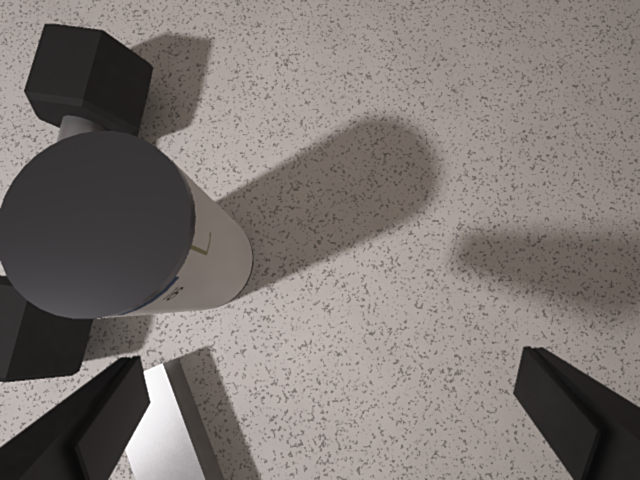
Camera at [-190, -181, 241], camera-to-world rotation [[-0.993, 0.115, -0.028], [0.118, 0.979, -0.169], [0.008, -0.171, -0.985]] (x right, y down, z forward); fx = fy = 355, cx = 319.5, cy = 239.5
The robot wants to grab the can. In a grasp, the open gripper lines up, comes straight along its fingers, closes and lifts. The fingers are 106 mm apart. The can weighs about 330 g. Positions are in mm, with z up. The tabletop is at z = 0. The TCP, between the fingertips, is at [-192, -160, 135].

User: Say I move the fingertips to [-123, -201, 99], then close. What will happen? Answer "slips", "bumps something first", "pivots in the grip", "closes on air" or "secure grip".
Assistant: secure grip
